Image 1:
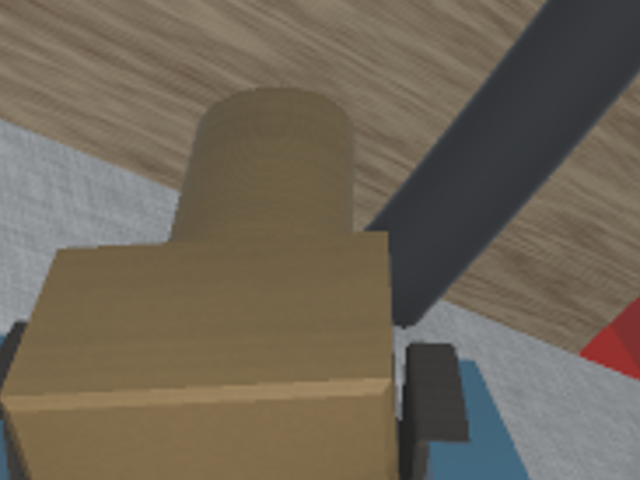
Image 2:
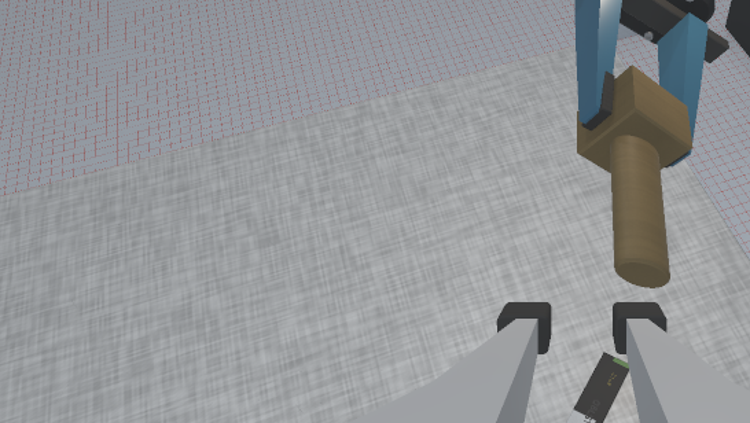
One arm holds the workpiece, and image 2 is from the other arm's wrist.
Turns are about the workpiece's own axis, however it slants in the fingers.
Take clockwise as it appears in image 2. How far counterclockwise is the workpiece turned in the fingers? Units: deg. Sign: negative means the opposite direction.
-7.3
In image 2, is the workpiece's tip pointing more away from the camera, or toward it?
Toward
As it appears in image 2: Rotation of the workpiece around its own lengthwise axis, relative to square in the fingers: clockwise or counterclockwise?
Clockwise
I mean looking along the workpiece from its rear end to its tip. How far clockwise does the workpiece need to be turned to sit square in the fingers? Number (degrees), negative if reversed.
7.3
